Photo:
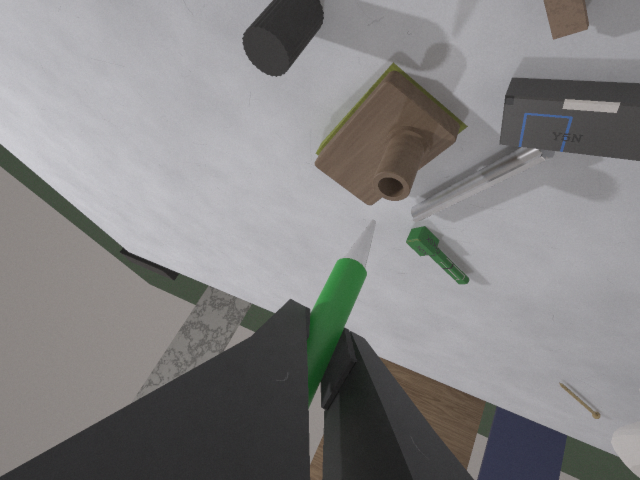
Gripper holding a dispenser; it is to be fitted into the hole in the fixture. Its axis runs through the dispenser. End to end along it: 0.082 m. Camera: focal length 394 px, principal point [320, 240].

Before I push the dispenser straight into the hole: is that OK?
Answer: No. Tilt the dispenser's tail end 2° right, pivoting on its leading end. Shift the dispenser 1 mm right and 5 mm closer to the camera. Then slide it straight in.
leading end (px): [373, 221]
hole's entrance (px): [390, 187]
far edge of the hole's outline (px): [387, 195]
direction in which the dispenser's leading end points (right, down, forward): [0.40, -0.71, 0.57]
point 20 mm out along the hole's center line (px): [376, 222]
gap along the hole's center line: 16 mm
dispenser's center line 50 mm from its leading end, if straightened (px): [329, 330]
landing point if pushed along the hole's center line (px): [384, 194]
